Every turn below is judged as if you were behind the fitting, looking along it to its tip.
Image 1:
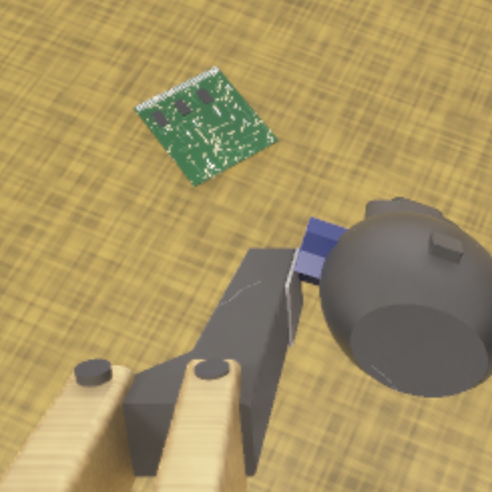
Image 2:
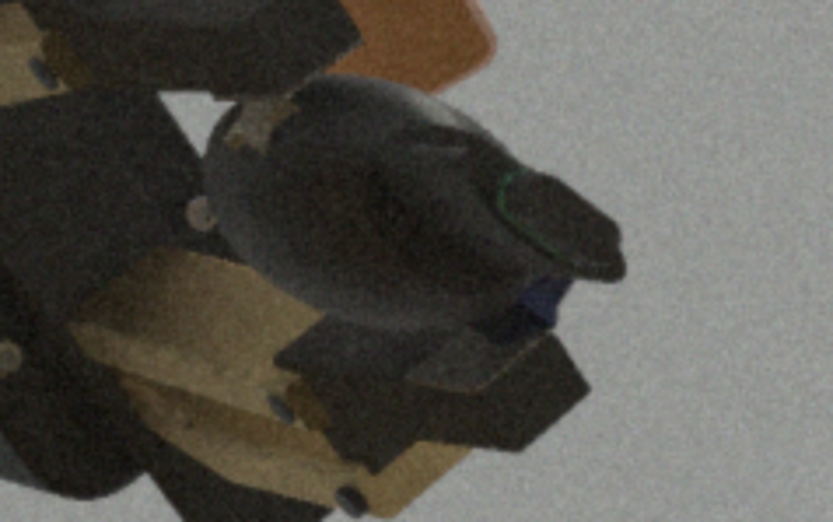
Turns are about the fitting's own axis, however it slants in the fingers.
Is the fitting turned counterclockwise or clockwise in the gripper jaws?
Clockwise
